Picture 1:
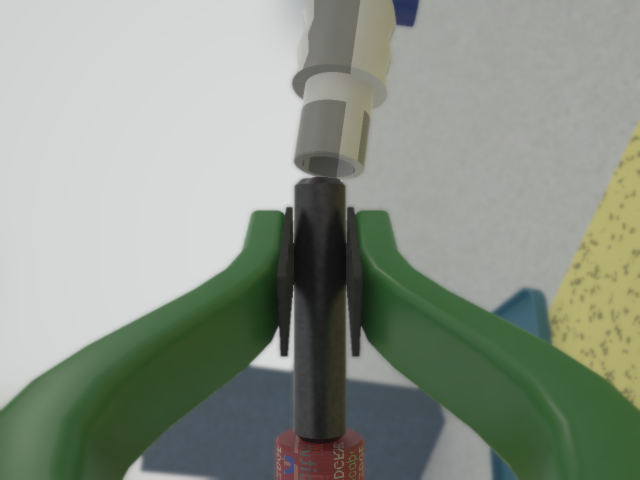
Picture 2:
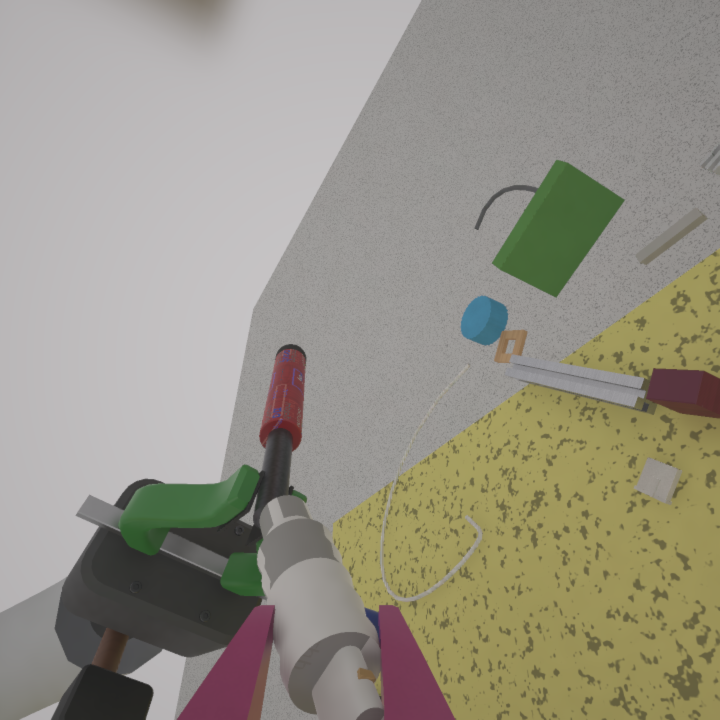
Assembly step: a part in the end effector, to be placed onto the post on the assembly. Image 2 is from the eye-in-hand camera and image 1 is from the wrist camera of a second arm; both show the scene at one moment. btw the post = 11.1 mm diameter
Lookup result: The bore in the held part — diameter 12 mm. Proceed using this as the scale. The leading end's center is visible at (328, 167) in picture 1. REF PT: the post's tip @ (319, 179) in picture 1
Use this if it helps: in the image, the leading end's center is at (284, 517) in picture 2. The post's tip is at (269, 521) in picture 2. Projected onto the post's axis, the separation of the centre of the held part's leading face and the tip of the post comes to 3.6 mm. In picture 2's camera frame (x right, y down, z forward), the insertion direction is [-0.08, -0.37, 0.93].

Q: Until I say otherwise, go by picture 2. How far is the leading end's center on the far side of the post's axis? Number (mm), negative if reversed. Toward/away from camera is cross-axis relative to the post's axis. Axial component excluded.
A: -5
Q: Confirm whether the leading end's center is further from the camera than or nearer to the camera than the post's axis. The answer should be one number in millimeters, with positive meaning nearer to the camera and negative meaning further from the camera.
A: 5
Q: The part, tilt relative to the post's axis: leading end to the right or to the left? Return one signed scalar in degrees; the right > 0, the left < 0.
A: -13.0
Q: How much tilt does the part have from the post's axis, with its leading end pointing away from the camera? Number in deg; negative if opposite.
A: 8.4
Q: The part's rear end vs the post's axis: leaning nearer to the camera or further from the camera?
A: Nearer
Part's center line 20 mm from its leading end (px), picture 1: (339, 87)
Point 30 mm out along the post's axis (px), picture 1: (319, 39)
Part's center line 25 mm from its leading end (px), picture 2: (300, 566)
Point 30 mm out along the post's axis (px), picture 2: (259, 594)
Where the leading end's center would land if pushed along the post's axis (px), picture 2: (285, 509)
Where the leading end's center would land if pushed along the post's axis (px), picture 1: (328, 183)
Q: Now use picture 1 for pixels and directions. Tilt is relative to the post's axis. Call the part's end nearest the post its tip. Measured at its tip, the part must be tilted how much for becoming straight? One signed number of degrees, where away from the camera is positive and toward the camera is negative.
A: +13.5°
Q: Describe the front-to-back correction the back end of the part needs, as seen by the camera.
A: Leaning toward the camera
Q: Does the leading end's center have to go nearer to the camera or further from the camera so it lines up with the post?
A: Nearer
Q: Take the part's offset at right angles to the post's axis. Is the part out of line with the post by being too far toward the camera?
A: No
